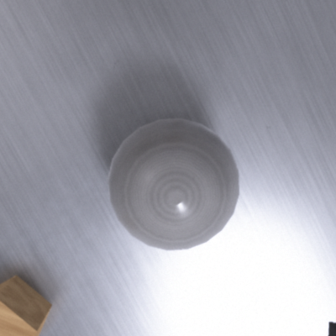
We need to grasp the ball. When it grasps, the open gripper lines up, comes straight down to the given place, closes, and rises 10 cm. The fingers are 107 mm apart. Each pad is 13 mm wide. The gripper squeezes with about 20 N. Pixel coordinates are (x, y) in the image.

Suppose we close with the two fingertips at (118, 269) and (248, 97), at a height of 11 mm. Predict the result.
It's held firmly, and lifts cleanly.
